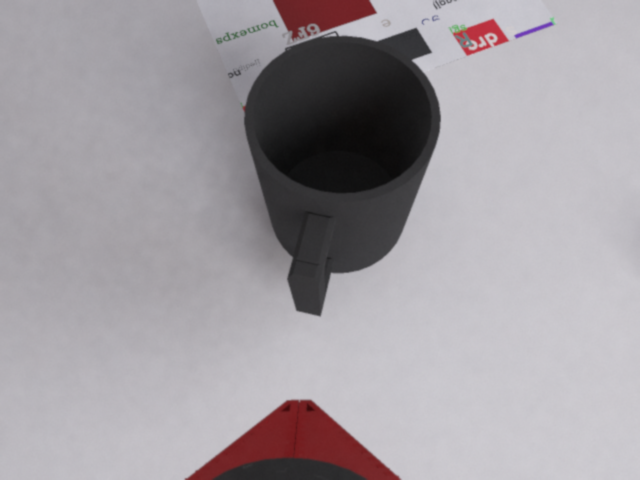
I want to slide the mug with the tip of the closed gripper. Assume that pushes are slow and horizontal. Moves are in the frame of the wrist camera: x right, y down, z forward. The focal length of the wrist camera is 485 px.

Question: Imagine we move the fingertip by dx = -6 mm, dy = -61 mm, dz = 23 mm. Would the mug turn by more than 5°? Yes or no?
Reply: Yes

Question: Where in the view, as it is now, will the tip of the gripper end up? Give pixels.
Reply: [287, 241]

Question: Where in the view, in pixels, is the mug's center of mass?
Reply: [336, 186]
